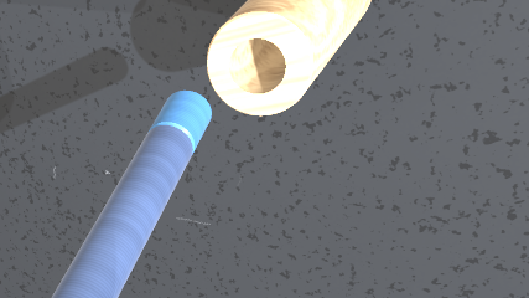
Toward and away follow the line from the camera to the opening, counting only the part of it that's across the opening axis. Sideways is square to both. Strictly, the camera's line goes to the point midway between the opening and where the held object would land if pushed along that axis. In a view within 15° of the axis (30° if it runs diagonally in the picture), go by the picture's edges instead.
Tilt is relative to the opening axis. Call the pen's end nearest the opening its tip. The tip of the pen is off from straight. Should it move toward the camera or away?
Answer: away
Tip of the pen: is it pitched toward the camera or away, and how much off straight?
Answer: Toward, 2°
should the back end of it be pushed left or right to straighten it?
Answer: left
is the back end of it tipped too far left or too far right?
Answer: right
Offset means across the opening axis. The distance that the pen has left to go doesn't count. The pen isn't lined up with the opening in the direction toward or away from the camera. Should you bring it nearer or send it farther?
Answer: Nearer
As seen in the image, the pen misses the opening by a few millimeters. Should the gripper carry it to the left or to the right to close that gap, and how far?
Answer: To the right, 4.4 mm
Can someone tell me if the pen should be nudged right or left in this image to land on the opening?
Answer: It should be nudged right.
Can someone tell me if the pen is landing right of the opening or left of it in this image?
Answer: It's landing left of it.
